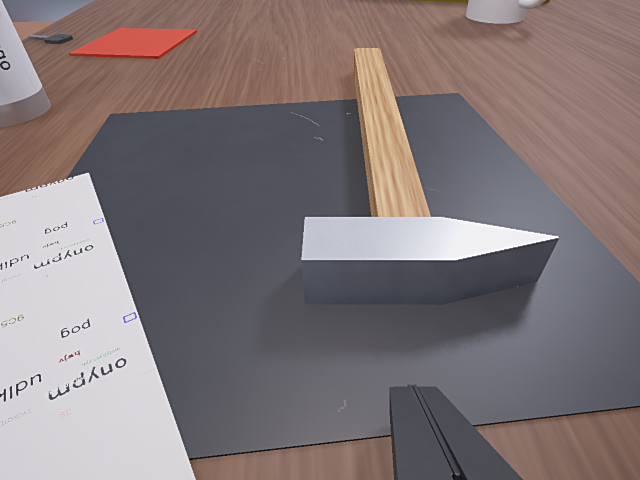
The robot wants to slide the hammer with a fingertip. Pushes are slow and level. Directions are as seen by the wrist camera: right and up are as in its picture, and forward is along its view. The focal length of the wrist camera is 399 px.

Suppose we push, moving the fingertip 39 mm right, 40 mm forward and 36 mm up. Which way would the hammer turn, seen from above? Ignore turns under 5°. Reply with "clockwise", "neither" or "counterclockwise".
counterclockwise

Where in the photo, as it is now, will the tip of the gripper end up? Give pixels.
[485, 269]

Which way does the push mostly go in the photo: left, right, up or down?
up

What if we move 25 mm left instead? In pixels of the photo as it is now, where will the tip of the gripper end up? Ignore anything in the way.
[330, 397]
